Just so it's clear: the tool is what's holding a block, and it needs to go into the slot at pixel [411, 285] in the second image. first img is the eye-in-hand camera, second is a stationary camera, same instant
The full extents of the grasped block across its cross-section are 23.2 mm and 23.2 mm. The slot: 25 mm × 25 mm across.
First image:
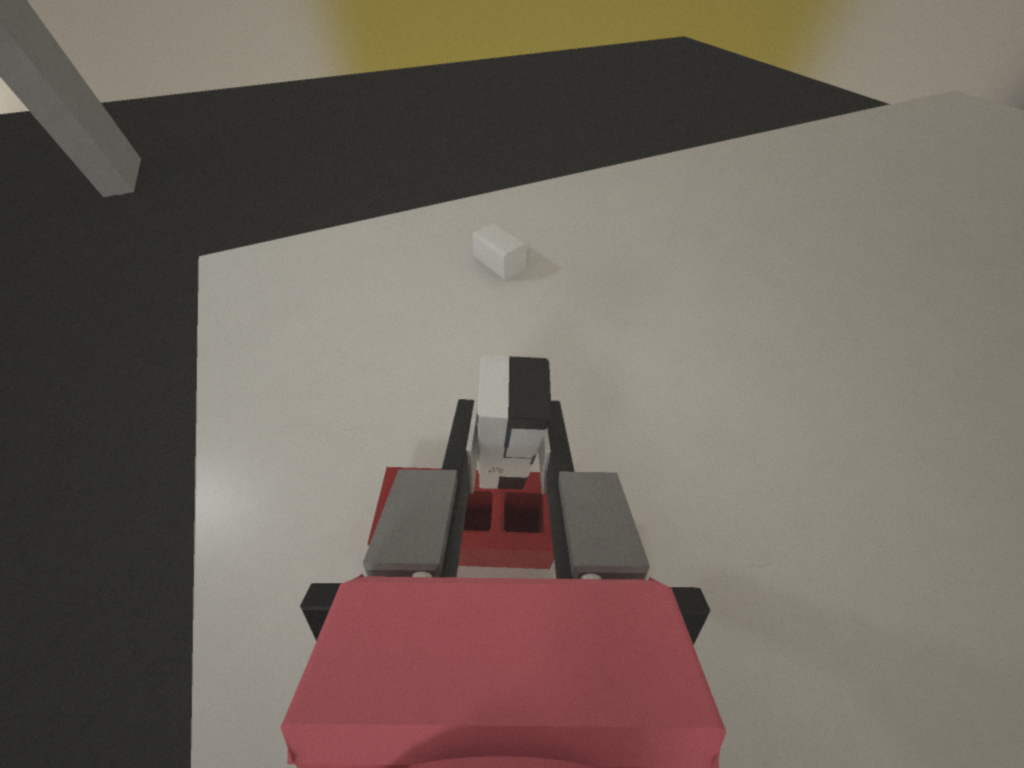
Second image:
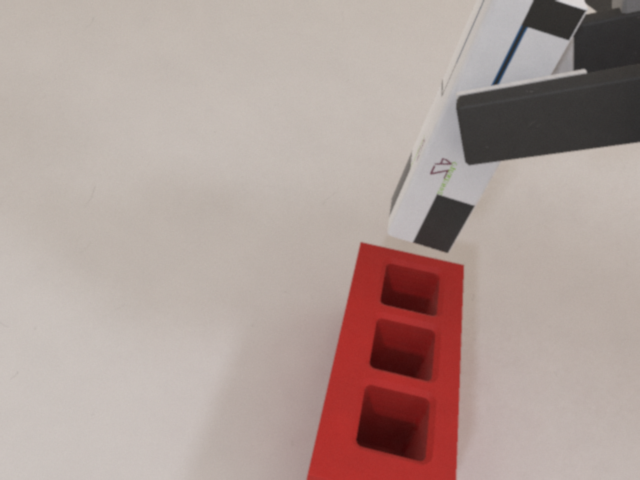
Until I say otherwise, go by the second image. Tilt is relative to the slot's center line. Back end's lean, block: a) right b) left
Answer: a
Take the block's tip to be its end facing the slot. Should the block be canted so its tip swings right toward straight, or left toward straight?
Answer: Right
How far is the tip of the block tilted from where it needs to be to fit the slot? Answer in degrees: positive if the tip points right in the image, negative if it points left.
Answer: -7°
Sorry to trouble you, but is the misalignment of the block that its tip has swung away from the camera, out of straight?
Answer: No
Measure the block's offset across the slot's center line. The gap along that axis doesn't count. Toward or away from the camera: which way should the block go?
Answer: Away from the camera
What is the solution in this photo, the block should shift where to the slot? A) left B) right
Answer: B
